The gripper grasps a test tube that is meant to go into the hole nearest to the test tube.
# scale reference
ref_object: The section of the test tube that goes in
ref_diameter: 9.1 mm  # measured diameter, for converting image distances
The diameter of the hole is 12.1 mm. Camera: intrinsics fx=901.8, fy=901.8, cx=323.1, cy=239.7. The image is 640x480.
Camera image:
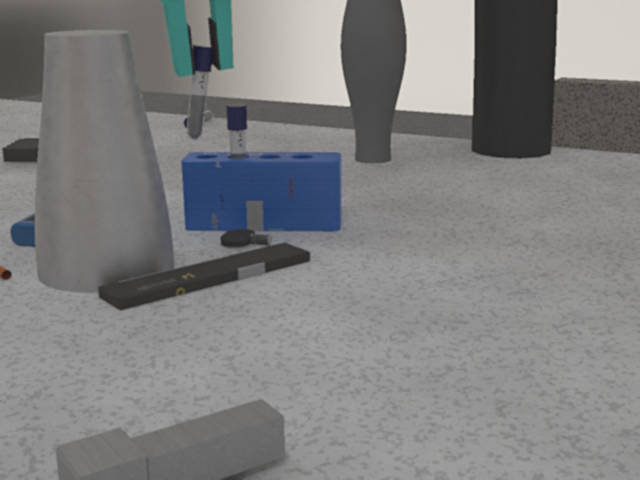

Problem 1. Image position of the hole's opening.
(206,156)
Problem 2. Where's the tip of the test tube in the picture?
(193,139)
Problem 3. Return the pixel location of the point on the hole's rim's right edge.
(217,156)
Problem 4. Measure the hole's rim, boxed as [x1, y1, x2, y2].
[195, 154, 217, 158]
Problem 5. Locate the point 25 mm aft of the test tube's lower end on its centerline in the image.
(198,95)
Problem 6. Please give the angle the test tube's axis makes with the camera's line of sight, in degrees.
82°
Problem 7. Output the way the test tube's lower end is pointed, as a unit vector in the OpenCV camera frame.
[-0.14, 0.96, 0.24]
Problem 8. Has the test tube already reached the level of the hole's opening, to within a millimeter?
No
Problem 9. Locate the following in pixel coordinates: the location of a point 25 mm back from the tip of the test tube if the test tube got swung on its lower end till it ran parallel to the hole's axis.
(191,95)
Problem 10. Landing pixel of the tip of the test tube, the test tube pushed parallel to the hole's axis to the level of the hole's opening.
(194,157)
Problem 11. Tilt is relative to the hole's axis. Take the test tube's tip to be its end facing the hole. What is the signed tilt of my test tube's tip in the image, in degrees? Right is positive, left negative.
-9°
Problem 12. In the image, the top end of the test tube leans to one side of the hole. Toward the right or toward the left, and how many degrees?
Toward the right, 9°
